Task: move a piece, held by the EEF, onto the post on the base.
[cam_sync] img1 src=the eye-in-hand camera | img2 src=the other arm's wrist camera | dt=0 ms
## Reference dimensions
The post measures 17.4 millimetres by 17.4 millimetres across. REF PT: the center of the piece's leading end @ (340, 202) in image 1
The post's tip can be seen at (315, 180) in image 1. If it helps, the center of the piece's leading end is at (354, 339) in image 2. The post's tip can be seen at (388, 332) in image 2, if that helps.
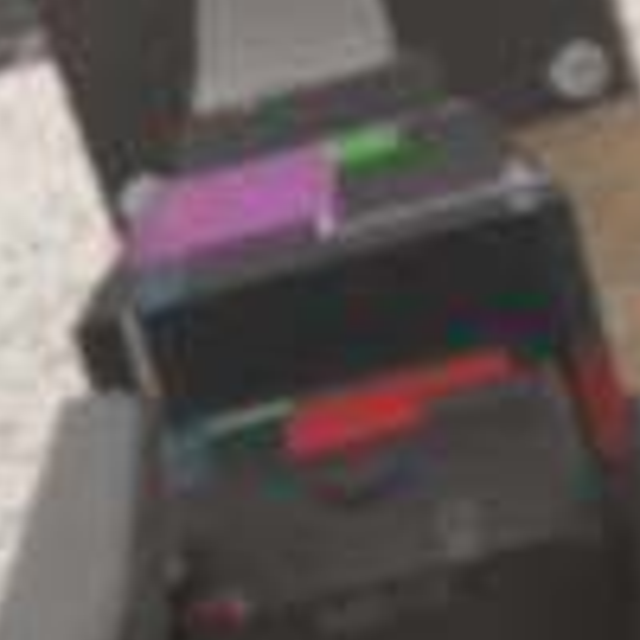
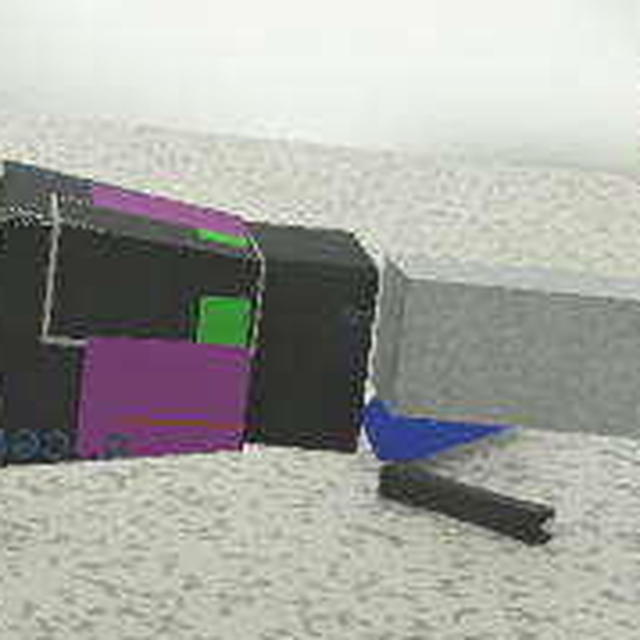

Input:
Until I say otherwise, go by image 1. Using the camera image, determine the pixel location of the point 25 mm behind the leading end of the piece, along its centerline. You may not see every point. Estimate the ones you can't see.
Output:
(357, 325)
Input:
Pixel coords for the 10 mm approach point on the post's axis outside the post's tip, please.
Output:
(319, 224)
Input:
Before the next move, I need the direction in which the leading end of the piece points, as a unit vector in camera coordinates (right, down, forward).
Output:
[-0.02, -0.22, 0.97]
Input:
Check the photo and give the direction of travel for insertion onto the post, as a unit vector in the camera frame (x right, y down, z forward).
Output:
[-0.01, -0.23, 0.97]
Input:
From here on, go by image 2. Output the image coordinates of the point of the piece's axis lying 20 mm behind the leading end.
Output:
(196, 324)
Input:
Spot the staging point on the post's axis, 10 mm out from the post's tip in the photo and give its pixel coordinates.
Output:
(309, 324)
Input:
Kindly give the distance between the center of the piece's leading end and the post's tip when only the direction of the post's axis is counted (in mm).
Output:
4.4
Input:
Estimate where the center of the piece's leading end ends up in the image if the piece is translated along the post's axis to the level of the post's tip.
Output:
(389, 342)
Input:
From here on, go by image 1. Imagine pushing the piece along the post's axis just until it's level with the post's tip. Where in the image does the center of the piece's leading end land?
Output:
(337, 183)
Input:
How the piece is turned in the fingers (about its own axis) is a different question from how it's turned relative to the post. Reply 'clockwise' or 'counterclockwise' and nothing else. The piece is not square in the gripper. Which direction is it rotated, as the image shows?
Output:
counterclockwise
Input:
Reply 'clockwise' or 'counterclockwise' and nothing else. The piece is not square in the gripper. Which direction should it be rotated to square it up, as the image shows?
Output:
clockwise
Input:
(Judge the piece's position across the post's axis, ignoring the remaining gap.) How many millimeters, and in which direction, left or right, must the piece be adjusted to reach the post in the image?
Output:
2.1 mm, left
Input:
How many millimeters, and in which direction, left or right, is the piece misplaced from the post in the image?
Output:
2.1 mm, right
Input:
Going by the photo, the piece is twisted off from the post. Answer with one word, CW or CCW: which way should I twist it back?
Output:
CCW
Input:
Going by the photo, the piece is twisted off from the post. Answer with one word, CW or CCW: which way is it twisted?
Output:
CW
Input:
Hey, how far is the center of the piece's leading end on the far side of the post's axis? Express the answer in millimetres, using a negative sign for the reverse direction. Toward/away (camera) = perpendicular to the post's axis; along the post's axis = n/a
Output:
+0.6
